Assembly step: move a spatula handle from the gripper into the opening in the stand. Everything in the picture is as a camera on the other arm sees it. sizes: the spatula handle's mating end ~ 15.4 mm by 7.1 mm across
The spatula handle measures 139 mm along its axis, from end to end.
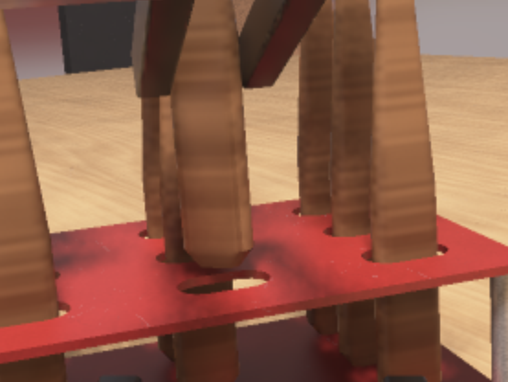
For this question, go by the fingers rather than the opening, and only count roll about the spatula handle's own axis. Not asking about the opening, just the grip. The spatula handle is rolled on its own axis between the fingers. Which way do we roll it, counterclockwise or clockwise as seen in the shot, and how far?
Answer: Counterclockwise, 27°
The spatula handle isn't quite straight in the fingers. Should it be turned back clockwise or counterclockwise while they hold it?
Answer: It should be turned back counterclockwise, 27 degrees.
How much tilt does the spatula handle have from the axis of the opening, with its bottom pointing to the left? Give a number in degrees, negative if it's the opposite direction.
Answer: 0
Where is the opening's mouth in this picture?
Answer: (223, 281)
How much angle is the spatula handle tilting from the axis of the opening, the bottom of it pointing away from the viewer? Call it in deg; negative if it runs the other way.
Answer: +2
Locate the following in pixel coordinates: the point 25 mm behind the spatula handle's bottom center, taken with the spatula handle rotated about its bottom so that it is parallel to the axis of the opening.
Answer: (211, 150)
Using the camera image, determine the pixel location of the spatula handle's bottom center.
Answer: (220, 264)
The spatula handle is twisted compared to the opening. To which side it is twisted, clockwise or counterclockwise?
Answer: Clockwise
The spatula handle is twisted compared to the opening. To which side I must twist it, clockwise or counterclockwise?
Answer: Counterclockwise
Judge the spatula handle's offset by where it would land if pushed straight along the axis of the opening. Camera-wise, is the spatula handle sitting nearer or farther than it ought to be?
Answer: farther
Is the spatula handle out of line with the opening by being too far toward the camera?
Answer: No
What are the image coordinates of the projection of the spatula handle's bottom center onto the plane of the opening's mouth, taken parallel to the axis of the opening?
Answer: (220, 273)
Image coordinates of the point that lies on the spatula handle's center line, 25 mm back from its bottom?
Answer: (210, 150)
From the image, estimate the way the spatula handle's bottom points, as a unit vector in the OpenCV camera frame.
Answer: [0.07, 0.97, 0.22]
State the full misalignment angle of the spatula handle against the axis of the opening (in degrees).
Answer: 2
